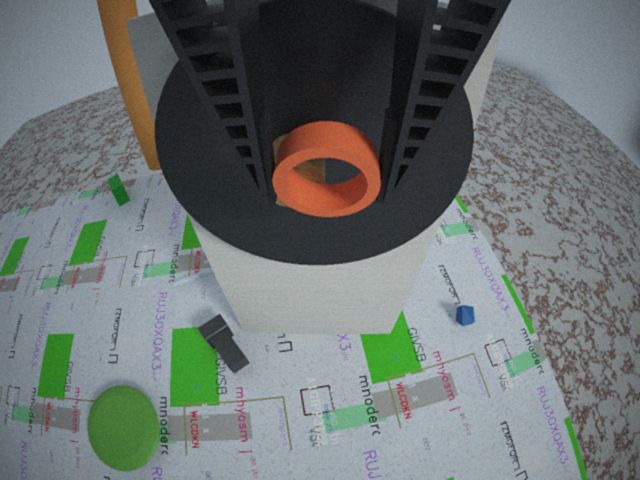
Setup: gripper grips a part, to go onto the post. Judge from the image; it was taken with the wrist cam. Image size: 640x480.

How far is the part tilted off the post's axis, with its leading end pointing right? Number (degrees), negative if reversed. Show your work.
Leading end at [327, 159]
10 mm back along its center line: [326, 184]
If it were straight, that would be at [327, 180]
The difference has a component of 0.6 px left
At about 3.53 px/mm, that's 0.6 / 3.53 = 0.2 mm
Its tail end leans asin(0.2 / 10) = 1° that way, so its leading end points right
Final answer: 1
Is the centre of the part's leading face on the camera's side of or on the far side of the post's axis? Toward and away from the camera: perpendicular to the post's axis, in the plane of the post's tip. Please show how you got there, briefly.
Leading end at [327, 159], post at [292, 188]
Gap along the axis ≈ 2.9 mm
Pushed straight on, it lands at [327, 154]
Its miss has a component of 35.8 px towards the camera
Scale that way ≈ 2.41 px/mm
Offset = 35.8 / 2.41 = 14.9 mm
Final answer: Camera's side
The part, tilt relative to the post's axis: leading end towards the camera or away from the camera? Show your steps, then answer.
Leading end at [327, 159]
10 mm back along its center line: [326, 184]
If it were straight, that would be at [327, 180]
The difference has a component of 5.0 px away from the camera
At about 2.73 px/mm, that's 5.0 / 2.73 = 1.8 mm
Its tail end leans asin(1.8 / 10) = 10° that way, so its leading end points towards the camera
Final answer: Towards
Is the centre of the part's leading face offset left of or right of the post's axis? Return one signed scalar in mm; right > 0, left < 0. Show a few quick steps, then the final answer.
Leading end at [327, 159], post at [292, 188]
Gap along the axis ≈ 2.9 mm
Pushed straight on, it lands at [327, 154]
Its miss has a component of 32.7 px right
Scale that way ≈ 3.05 px/mm
Offset = 32.7 / 3.05 = 10.7 mm
Final answer: 10.7
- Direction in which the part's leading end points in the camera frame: [0.04, -0.87, 0.49]
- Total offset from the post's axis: 18.3 mm
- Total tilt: 11°
